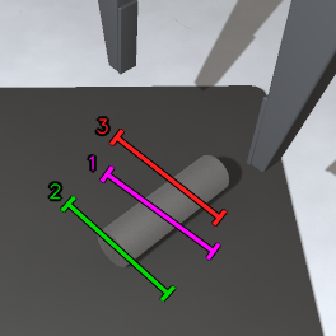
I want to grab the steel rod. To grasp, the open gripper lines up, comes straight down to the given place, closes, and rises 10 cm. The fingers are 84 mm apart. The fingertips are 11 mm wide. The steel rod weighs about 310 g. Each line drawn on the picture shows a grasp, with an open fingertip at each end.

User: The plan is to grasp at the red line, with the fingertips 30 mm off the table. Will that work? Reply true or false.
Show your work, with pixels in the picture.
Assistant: Open fingertips: (116, 137) and (219, 217)
Way in: clear.
Between the pads: nothing. They close 6 mm short of it.
Answer: false
